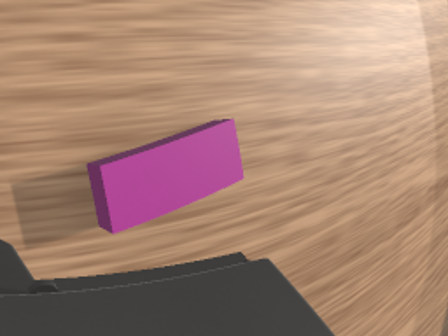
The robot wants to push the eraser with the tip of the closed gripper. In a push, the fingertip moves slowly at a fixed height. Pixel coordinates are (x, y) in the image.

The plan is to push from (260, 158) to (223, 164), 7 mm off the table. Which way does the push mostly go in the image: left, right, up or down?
left

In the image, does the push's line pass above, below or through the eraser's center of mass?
Through it

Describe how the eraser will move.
It slides along with almost no turn.
